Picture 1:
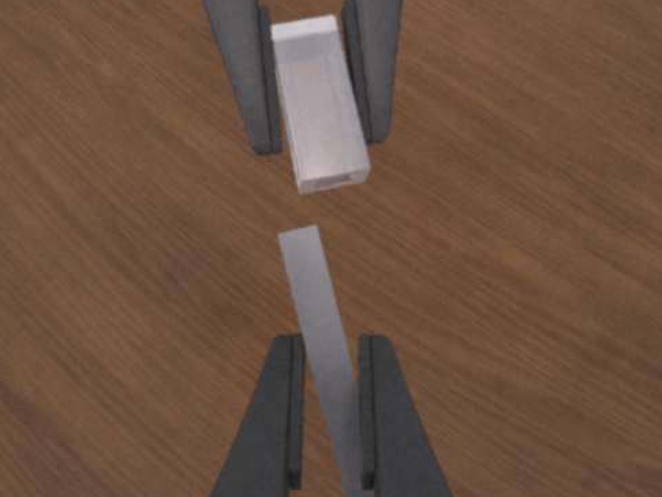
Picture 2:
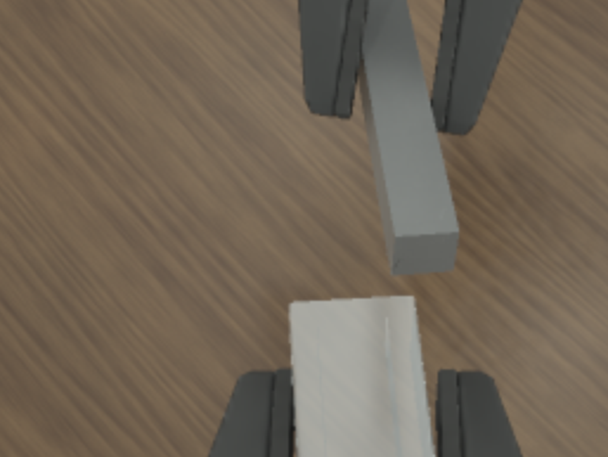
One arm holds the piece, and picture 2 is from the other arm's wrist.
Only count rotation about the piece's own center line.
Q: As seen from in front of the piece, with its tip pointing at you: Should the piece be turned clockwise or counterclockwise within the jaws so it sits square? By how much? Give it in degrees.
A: 2 degrees clockwise
